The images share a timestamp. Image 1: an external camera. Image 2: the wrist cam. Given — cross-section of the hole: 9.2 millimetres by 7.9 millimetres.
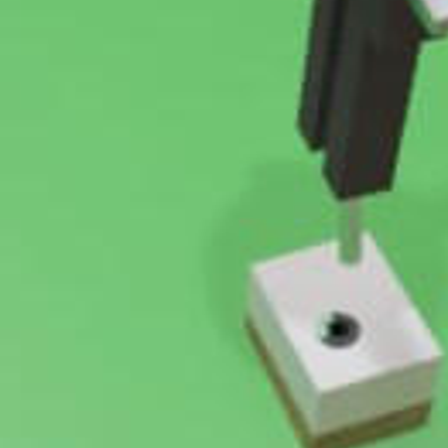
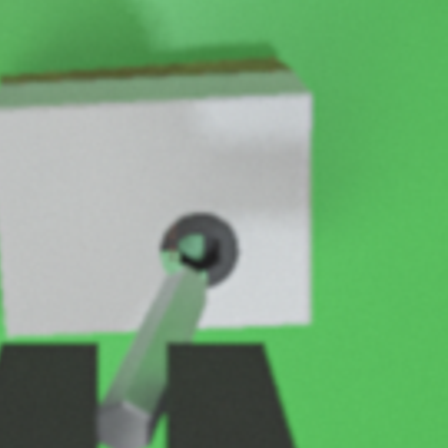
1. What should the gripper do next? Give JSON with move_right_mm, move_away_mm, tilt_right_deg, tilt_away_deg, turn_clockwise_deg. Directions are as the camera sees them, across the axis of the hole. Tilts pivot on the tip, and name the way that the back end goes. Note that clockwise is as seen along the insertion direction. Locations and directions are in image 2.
{"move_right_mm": 3.4, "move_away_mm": 4.1, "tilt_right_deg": 11, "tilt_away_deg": 1, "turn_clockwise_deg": -3}
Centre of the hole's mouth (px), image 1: (338, 329)
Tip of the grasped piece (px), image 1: (350, 260)
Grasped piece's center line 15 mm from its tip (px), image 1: (350, 224)
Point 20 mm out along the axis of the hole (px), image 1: (342, 292)
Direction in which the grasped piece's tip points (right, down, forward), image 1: [0.13, 0.76, 0.64]
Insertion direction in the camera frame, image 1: [0.06, 0.62, 0.78]
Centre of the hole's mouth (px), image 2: (199, 252)
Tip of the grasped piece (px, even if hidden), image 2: (186, 289)
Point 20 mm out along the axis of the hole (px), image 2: (206, 287)
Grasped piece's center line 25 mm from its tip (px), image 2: (160, 346)
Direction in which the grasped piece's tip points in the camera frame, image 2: [0.20, -0.36, 0.91]
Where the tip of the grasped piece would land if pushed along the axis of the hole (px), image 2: (179, 235)
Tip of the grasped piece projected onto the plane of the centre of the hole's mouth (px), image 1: (343, 318)
